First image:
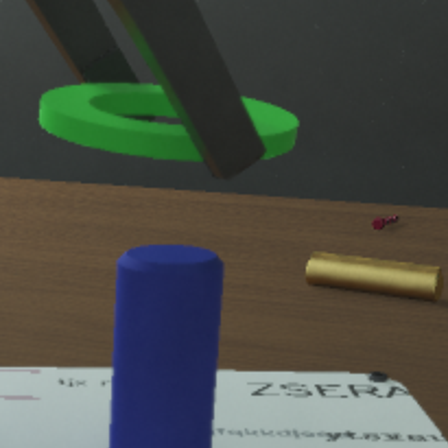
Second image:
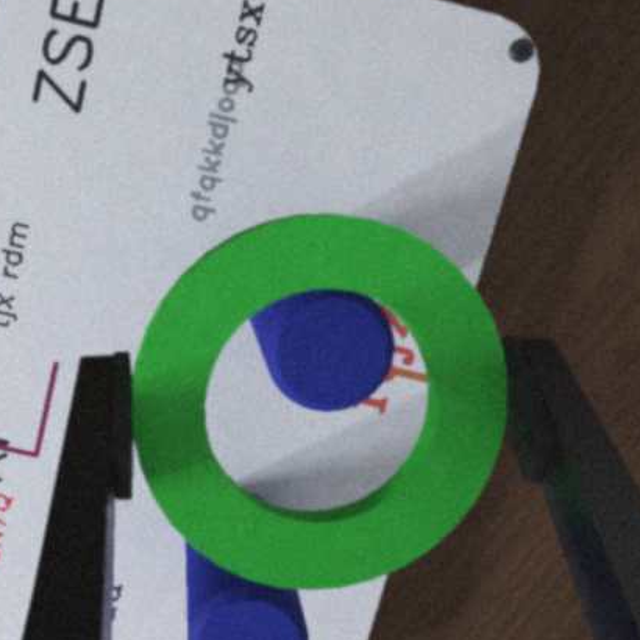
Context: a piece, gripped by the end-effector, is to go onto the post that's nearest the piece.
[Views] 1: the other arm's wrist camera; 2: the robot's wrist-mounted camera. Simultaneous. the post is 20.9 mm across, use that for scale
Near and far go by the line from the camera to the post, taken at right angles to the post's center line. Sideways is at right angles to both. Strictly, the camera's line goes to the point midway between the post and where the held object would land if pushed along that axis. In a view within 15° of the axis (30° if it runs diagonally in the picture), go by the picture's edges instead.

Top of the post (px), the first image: (170, 253)
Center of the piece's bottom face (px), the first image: (164, 131)
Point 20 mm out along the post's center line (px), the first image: (176, 153)
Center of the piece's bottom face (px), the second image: (316, 399)
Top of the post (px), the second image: (331, 351)
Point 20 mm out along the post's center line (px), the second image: (355, 387)
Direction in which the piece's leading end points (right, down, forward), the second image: [-0.12, -0.15, 0.98]
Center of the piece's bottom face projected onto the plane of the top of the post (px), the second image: (294, 356)
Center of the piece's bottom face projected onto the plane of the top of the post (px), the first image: (158, 247)

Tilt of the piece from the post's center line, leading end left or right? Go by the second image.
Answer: Left

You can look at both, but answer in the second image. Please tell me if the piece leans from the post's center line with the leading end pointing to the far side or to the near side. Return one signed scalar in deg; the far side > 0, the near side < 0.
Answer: 1

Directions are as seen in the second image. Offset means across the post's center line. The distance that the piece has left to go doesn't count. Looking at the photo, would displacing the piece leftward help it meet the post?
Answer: No

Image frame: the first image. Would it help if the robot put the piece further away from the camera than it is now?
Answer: No

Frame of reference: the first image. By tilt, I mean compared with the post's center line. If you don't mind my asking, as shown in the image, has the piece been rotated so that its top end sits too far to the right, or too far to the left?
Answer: Its top end sits 5° too far to the right.
